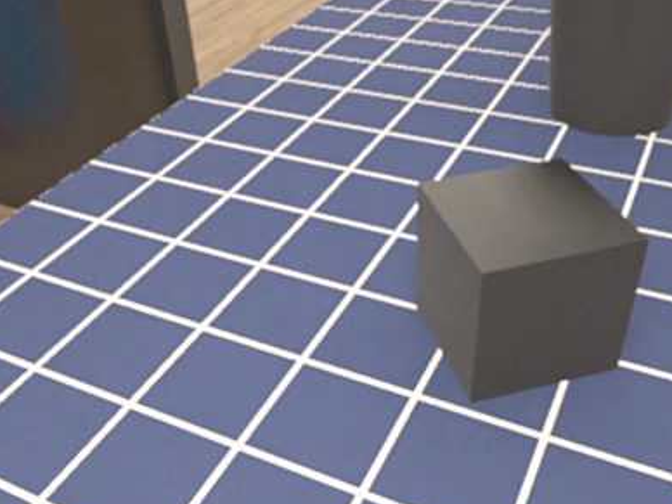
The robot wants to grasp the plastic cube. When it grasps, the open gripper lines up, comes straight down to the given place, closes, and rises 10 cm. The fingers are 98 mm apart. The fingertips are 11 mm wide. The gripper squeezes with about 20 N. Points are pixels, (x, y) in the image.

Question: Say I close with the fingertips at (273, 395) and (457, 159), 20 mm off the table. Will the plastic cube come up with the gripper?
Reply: No.
